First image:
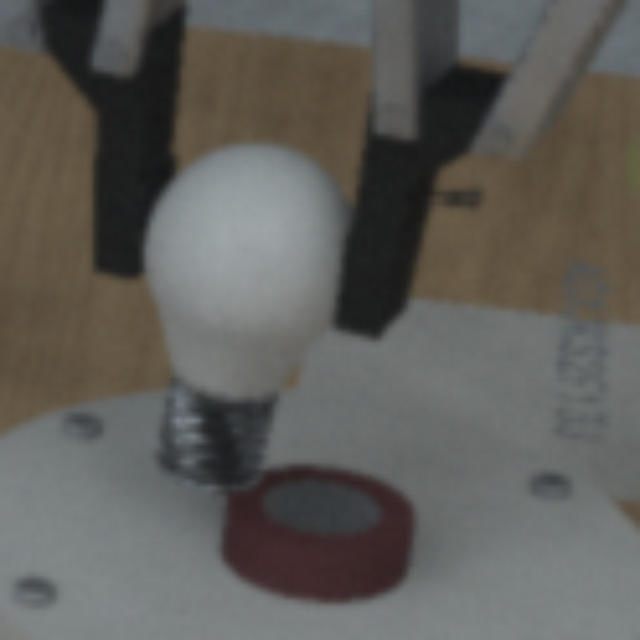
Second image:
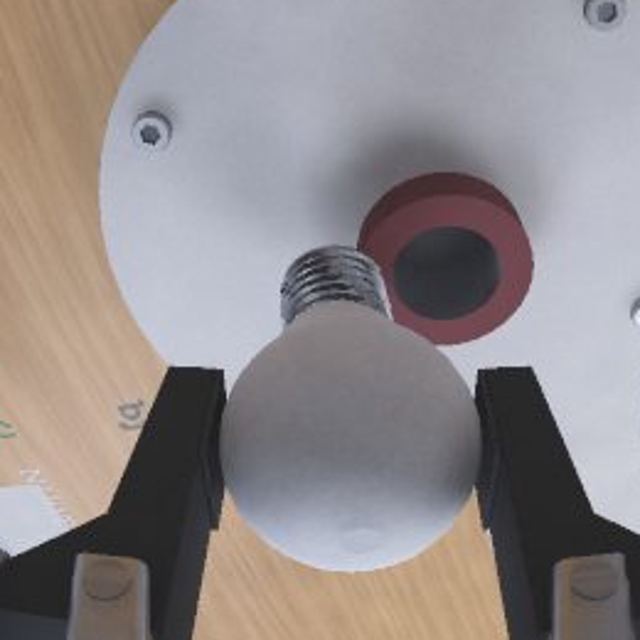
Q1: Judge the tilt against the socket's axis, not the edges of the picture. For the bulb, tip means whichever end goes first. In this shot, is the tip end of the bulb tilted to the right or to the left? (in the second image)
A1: It's tilted to the left.
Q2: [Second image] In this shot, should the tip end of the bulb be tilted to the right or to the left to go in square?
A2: It should be tilted to the right.
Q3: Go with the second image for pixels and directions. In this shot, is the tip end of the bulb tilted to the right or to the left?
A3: It's tilted to the left.
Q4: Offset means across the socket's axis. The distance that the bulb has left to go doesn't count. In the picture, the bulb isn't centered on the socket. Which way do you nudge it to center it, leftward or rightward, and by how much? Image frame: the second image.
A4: Rightward, 18.7 mm
